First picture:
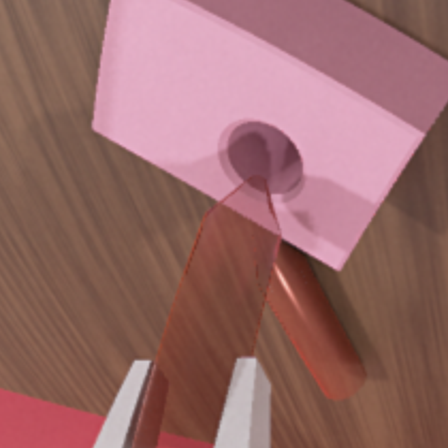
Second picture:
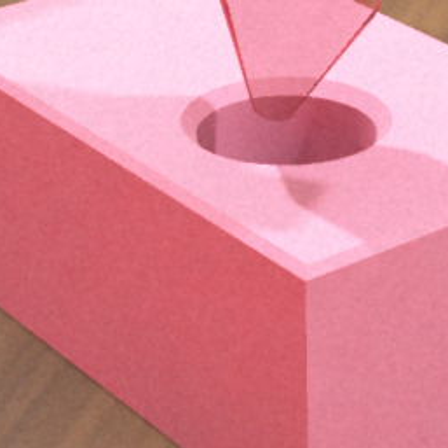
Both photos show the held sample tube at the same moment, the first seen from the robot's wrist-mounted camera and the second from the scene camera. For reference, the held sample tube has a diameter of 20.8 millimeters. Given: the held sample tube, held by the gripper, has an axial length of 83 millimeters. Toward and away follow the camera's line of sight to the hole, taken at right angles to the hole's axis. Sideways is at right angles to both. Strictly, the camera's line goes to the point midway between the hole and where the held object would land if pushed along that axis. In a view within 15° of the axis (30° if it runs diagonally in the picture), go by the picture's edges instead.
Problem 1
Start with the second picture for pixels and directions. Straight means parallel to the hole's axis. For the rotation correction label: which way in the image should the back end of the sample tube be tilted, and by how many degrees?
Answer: Left, 10°
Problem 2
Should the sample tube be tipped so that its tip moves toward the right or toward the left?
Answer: Its tip should move toward the right.
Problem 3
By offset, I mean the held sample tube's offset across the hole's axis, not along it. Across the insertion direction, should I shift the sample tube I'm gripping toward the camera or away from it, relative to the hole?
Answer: I should shift it away from the camera.
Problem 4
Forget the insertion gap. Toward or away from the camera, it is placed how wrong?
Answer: Too much toward the camera
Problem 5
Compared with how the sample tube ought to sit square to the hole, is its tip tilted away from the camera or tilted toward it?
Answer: Away from the camera
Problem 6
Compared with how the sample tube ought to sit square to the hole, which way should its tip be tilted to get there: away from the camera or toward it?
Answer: Toward it
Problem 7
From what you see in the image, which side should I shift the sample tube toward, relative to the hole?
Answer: The right
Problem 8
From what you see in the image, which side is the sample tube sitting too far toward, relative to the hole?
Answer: The left
